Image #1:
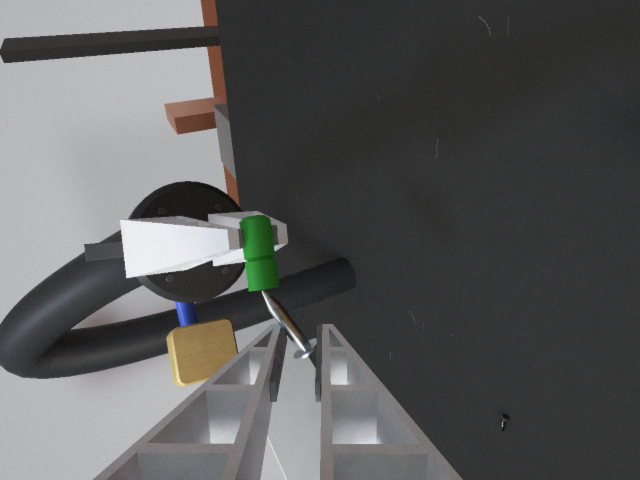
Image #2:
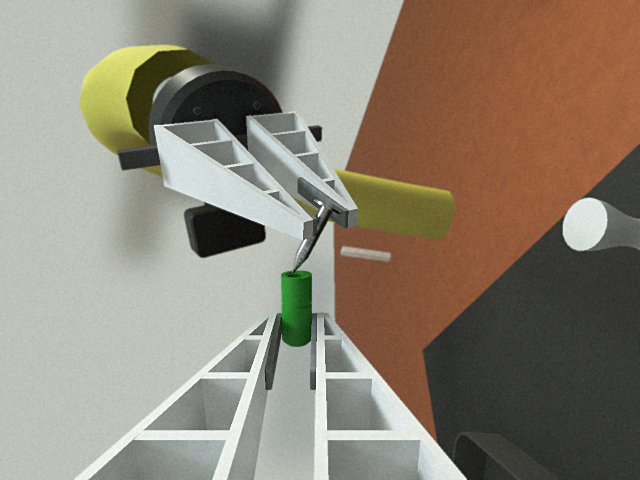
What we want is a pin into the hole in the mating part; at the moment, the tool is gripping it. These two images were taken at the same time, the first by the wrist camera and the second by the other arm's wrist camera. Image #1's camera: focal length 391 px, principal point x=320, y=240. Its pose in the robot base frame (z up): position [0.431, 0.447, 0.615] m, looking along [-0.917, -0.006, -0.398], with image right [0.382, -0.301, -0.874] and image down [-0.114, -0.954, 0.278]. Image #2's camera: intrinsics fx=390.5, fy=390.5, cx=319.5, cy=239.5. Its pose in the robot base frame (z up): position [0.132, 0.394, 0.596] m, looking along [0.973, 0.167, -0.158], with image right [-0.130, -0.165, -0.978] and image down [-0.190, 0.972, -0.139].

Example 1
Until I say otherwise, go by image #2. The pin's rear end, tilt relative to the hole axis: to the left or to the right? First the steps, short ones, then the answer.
Tip at x=292, y=272
20 mm back along its center line: x=316, y=228
If it were straight, that would be at x=292, y=222
The difference has a component of 24.3 px to the right
At about 2.56 px/mm, that's 24.3 / 2.56 = 9.5 mm
Its rear end leans asin(9.5 / 20) = 28° that way, so its tip points to the left
=> right
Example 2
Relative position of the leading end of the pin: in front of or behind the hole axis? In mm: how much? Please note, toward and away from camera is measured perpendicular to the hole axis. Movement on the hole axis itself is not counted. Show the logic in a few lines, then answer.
Image #2: tip at x=292, y=272, hole at x=296, y=274
Image #1: tip at x=262, y=290, hole at x=264, y=288
Let g be the gap along the axis, d the offset away from image #2's camera, and s the offset to the right in image #2
s ≈ -1.5 mm
In image #2 it looks 0.8 mm out along the axis: 0.96 g + 0.28 d = 0.8
In image #1 it looks -0.9 mm across the axis (right is positive): 0.31 d + 0.95 s = -0.9
Solving: g = 0.3 mm, d = 1.7 mm
=> 1.7 mm behind
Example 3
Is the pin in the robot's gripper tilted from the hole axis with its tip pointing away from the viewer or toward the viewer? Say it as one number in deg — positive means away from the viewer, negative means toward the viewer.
-3
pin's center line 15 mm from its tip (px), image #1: x=284, y=320
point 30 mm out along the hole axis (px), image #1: x=275, y=365
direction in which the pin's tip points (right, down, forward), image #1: [-0.57, -0.81, -0.12]
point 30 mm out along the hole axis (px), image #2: x=295, y=198
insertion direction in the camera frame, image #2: [0.00, 0.98, 0.19]
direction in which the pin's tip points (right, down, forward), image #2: [-0.47, 0.88, 0.10]
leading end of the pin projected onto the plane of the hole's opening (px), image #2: x=292, y=273
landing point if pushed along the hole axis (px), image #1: x=262, y=289
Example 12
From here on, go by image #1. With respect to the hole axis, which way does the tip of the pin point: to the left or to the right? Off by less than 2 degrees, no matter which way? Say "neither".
left
